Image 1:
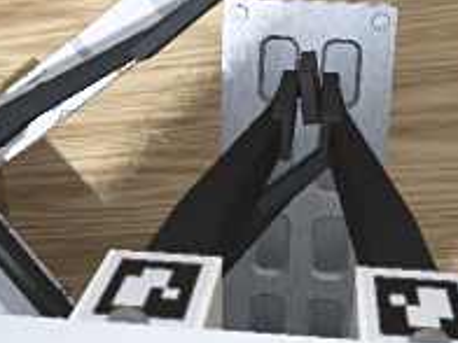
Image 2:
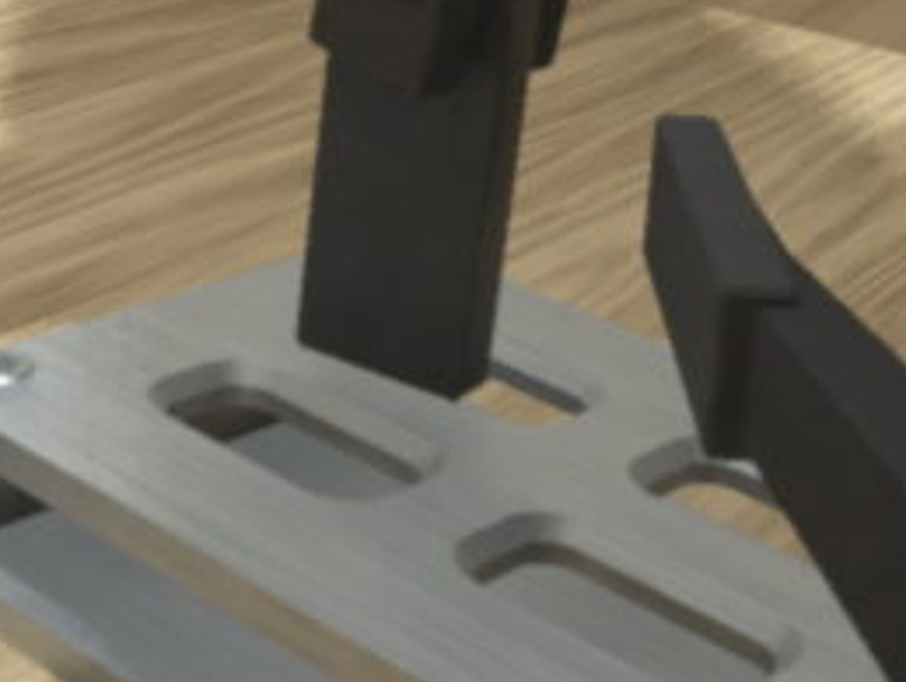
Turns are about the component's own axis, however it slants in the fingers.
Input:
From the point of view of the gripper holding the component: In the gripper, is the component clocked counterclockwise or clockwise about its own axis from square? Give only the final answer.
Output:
Counterclockwise
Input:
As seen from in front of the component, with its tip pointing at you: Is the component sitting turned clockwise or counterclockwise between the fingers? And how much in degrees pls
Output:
Clockwise, 11°
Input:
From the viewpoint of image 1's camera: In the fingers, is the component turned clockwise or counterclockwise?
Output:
Counterclockwise
